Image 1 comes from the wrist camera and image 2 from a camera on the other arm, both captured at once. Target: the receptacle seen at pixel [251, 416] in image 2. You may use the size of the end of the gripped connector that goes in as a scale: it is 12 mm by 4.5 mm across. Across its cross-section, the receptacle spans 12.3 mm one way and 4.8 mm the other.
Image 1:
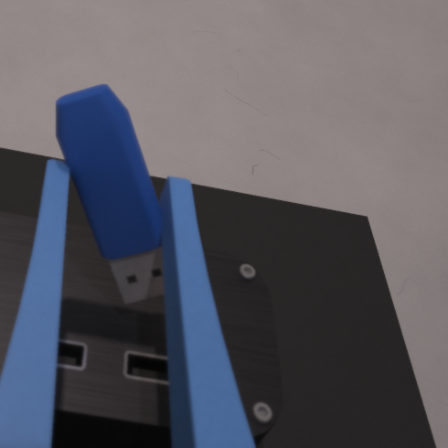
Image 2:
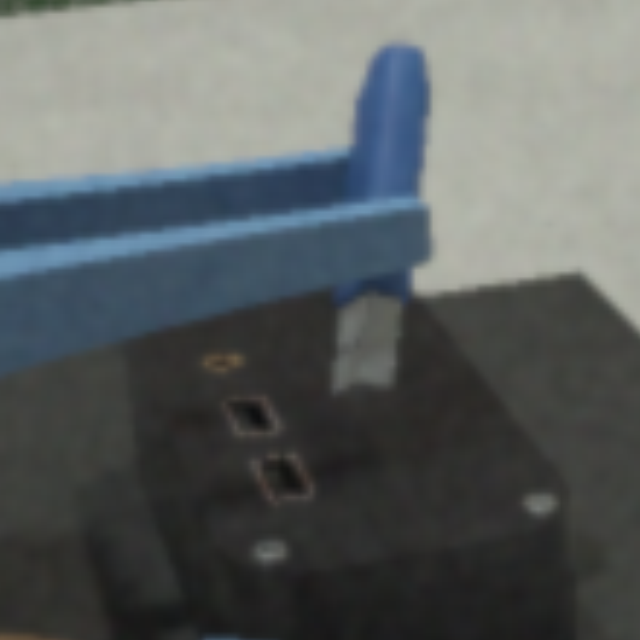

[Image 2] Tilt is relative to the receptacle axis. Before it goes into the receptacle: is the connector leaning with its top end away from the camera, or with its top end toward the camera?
away
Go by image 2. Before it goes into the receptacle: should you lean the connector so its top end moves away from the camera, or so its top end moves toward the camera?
toward
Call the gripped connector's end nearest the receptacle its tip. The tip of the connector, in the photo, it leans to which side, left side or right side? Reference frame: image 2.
left
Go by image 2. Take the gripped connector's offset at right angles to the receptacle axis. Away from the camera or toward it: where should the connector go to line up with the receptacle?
Away from it
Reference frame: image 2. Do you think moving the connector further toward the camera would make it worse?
Yes
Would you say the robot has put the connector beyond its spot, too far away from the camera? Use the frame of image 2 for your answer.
No
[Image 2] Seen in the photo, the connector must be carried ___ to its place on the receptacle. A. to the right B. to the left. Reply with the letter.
B
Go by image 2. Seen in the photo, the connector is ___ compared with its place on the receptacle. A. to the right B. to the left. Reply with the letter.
A
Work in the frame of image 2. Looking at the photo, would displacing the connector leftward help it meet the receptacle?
Yes
